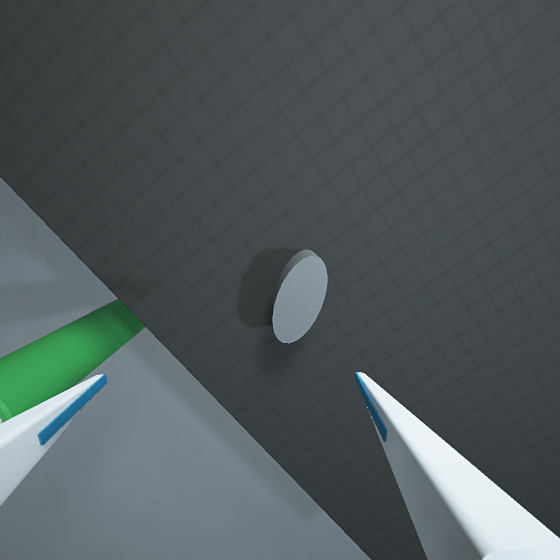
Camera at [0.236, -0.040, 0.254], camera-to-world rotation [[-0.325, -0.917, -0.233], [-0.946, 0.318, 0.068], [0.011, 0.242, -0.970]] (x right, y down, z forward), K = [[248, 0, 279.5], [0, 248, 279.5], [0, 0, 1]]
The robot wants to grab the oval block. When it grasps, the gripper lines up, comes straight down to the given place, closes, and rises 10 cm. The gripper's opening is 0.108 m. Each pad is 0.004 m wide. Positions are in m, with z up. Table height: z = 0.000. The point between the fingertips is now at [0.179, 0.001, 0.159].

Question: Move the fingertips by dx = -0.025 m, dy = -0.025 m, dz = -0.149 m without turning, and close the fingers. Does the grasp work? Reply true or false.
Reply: true

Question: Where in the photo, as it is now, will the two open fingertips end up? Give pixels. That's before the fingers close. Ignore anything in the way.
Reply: [236, 300] and [340, 299]

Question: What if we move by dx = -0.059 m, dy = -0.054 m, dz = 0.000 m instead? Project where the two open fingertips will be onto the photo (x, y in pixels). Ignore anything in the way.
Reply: [270, 447] and [495, 445]

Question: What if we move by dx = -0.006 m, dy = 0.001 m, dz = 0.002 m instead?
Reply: [106, 393] and [356, 391]
